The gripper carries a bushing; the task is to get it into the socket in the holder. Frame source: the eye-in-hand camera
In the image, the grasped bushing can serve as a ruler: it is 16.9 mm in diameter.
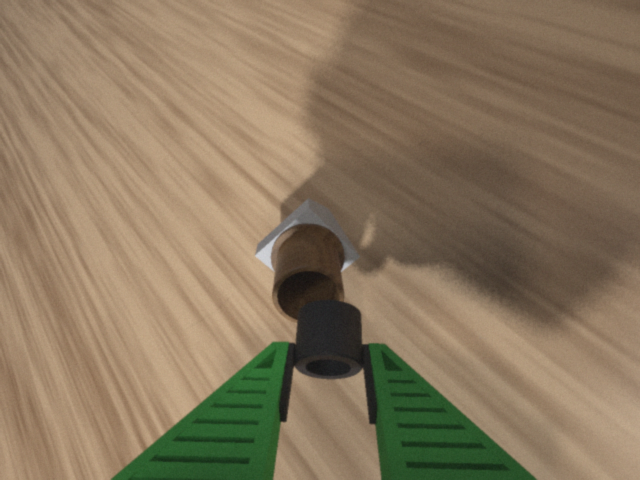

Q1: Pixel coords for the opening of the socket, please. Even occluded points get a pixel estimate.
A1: [308, 297]
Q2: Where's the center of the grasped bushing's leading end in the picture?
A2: [329, 315]
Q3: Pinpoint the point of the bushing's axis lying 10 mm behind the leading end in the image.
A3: [328, 352]
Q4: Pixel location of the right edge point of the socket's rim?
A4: [339, 295]
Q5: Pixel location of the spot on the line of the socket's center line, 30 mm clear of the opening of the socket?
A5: [309, 383]
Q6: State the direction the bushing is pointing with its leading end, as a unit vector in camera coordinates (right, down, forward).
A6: [0.04, -0.78, 0.63]
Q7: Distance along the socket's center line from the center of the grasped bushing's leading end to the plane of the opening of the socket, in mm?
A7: 6 mm
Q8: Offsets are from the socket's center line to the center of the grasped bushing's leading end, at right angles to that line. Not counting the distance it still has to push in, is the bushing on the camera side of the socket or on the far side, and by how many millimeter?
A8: On the far side, 2 mm.
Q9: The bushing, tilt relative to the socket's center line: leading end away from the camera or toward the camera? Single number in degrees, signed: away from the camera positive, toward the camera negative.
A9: -23.0
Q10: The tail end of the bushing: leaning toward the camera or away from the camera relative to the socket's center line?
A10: Away
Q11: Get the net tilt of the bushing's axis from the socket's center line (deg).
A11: 23.6°
